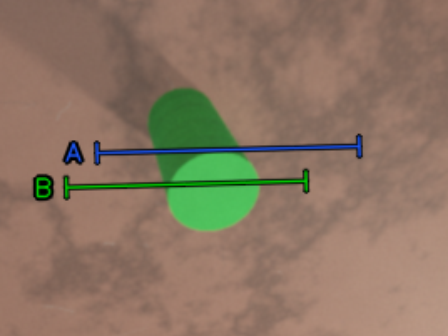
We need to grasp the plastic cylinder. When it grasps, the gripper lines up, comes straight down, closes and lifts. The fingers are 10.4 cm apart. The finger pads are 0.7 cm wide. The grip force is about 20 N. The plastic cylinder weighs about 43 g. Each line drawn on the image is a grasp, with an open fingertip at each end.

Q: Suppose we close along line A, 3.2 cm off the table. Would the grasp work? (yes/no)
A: yes
